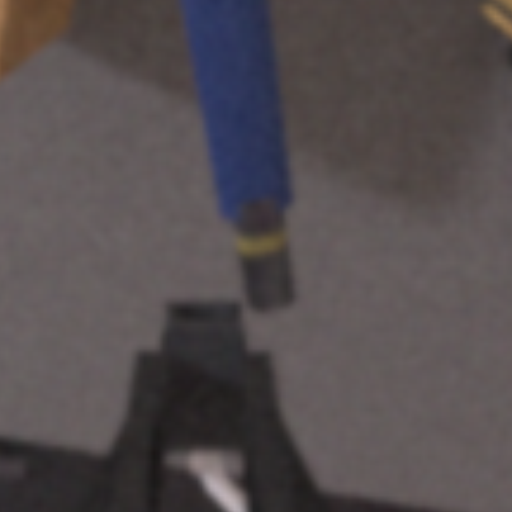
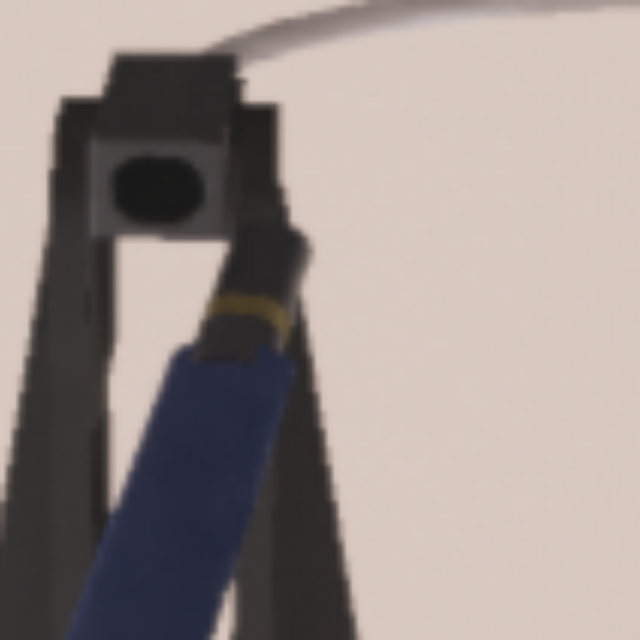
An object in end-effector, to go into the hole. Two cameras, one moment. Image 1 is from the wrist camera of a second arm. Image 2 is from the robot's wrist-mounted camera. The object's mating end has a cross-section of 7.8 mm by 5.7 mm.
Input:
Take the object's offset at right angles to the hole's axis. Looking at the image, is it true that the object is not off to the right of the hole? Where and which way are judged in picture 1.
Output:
No

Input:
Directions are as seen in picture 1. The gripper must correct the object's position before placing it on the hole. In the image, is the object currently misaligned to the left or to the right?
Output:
To the right

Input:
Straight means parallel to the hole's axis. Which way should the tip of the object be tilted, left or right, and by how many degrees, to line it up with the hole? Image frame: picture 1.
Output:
Left, 9.0 degrees

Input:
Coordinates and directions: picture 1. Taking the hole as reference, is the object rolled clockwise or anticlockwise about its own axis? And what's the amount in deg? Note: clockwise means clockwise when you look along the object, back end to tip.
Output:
anticlockwise, 5.0 degrees

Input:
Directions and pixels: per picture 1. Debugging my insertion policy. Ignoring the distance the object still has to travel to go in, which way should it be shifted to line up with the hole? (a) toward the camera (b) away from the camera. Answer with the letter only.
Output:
b

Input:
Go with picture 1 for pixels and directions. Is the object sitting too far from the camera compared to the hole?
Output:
No

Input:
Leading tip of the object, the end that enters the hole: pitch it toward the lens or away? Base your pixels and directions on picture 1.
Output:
Toward the lens

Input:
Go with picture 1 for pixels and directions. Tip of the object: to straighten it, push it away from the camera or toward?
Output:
Toward
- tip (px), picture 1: (271, 300)
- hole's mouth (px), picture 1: (203, 311)
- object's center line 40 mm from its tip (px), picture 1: (234, 64)
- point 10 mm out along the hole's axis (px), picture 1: (203, 253)
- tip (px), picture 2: (272, 244)
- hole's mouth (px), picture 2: (157, 190)
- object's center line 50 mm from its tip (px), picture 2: (142, 633)
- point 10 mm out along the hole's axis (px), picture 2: (149, 233)
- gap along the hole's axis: 3 mm
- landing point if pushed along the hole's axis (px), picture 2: (273, 230)
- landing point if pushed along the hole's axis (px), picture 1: (270, 320)

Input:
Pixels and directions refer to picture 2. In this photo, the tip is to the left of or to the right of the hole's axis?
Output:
right

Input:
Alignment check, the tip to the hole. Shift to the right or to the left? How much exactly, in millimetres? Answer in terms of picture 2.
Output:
left, 11 mm

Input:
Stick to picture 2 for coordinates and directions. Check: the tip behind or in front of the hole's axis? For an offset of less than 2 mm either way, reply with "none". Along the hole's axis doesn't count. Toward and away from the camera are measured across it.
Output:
behind

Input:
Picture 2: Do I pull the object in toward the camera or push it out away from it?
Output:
Pull it in toward the camera, 2 mm.
